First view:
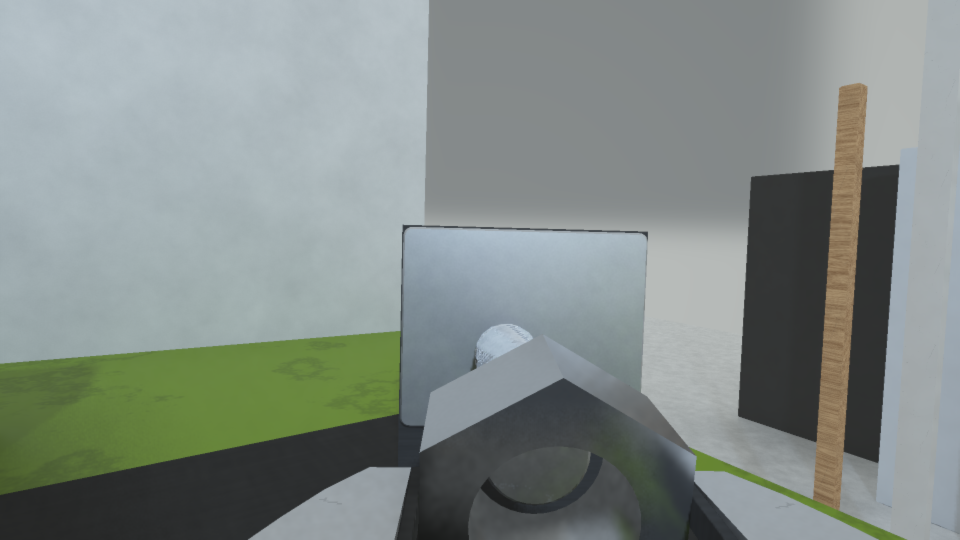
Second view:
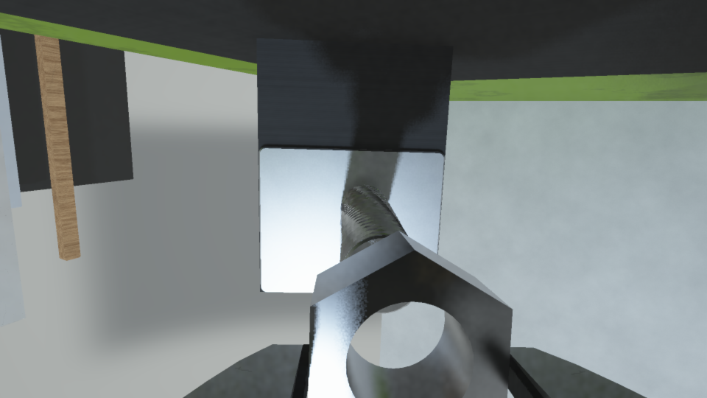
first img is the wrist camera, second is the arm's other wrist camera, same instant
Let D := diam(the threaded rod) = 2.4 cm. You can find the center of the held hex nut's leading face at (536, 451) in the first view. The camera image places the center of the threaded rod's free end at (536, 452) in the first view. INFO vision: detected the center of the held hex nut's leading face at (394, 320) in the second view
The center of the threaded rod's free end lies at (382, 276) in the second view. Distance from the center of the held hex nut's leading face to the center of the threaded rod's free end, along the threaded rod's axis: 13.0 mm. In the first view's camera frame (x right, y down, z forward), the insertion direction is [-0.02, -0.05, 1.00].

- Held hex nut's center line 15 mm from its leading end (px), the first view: (549, 503)
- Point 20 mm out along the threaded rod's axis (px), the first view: (551, 503)
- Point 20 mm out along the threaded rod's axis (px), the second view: (392, 311)
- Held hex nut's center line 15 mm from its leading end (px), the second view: (405, 350)
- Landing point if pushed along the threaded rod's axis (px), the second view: (388, 296)
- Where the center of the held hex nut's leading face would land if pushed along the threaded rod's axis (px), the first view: (528, 424)
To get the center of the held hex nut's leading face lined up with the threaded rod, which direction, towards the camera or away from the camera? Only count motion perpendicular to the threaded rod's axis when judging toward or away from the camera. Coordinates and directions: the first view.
Away
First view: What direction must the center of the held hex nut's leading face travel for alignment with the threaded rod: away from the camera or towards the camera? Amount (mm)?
6 mm away
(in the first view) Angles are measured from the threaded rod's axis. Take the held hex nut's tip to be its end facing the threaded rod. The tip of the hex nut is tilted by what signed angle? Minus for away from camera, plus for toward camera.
+6°
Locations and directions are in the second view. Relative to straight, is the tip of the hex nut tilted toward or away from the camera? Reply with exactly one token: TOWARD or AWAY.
AWAY
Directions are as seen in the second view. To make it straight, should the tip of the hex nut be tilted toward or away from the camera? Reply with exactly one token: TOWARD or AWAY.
TOWARD
